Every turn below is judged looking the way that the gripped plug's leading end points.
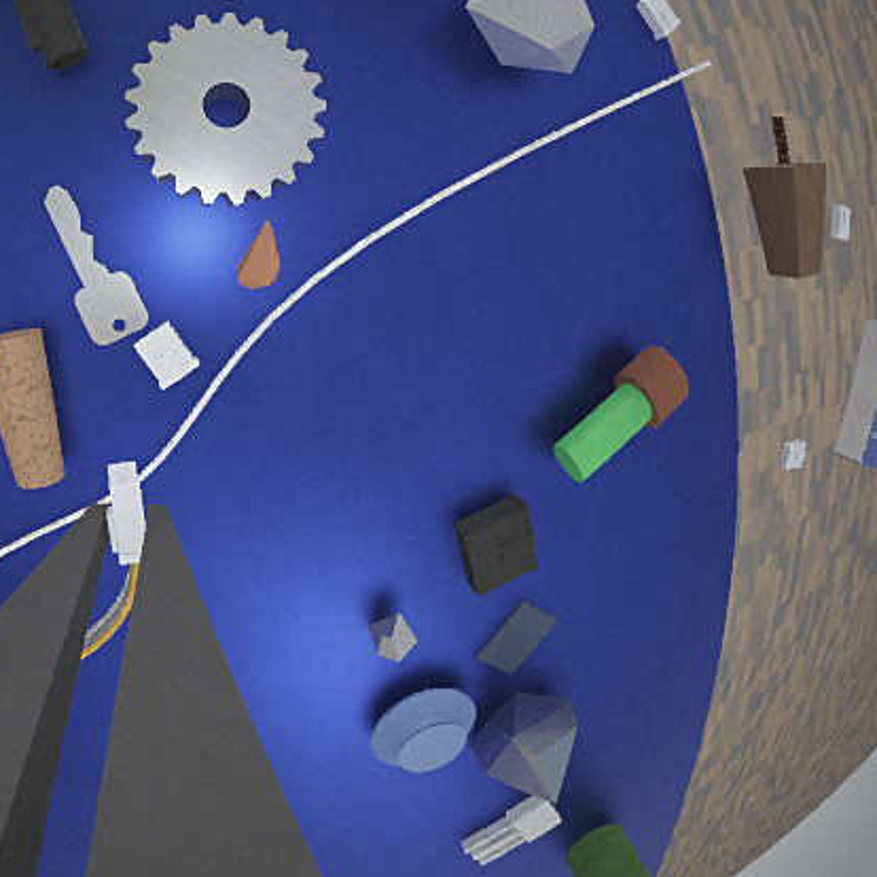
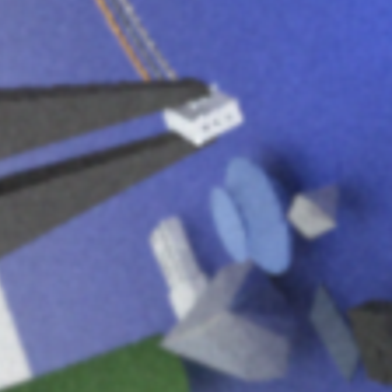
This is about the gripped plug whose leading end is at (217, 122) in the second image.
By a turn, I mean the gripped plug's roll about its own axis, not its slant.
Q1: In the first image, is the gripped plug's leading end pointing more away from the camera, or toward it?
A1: Toward
